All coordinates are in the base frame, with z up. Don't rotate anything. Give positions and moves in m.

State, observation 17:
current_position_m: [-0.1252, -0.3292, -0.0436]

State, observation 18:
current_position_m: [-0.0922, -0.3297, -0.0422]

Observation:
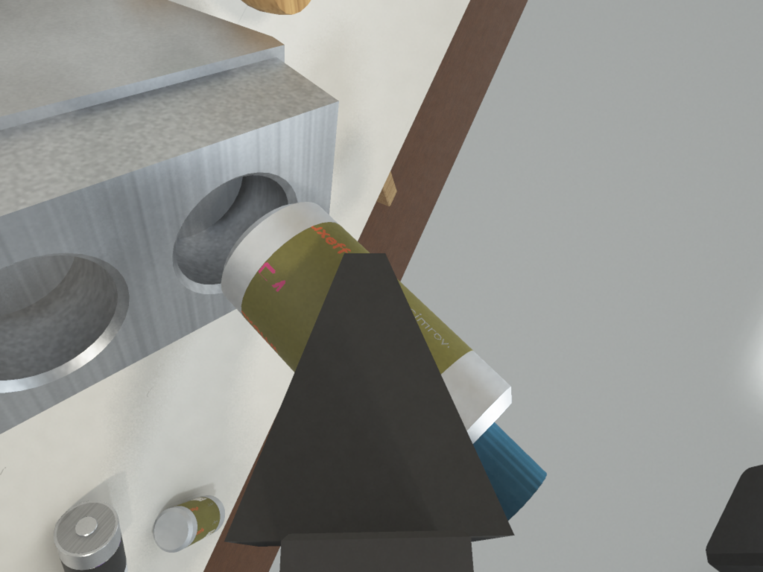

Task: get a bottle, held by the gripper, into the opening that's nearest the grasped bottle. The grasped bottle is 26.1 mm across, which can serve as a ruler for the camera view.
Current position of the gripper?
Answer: [-0.0922, -0.3297, -0.0422]

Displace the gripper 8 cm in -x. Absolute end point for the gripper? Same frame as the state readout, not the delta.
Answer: [-0.1722, -0.3297, -0.0422]
